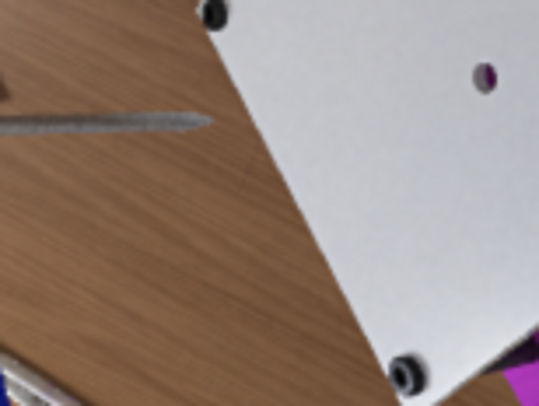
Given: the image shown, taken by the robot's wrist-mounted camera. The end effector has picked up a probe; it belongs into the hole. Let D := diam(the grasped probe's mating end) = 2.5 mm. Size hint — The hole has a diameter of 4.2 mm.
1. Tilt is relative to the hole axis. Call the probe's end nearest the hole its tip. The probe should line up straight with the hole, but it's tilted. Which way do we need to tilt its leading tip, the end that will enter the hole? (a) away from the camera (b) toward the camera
b
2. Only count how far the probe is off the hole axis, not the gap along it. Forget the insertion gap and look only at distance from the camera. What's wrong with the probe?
Too far from the camera.
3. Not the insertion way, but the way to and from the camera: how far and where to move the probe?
3.9 mm closer to the camera
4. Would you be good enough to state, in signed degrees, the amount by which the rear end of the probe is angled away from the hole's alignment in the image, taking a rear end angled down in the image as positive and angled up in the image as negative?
-6.5°
